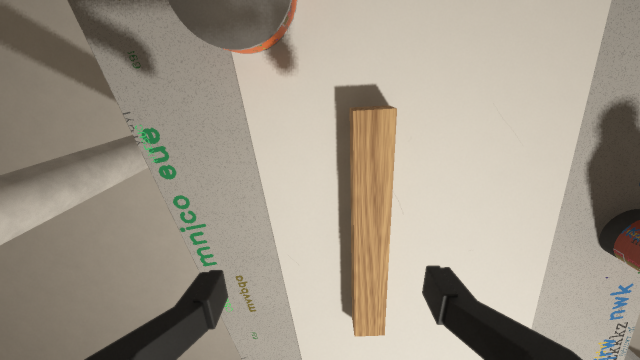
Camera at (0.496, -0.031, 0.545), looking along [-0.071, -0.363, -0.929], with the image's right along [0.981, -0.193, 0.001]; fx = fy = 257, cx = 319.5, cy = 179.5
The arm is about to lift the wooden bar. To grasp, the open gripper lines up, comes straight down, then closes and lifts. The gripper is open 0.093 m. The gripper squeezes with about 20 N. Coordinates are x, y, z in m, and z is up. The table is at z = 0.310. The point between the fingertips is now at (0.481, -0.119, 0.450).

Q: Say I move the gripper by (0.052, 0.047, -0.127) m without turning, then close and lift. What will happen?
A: It's held firmly, and lifts cleanly.
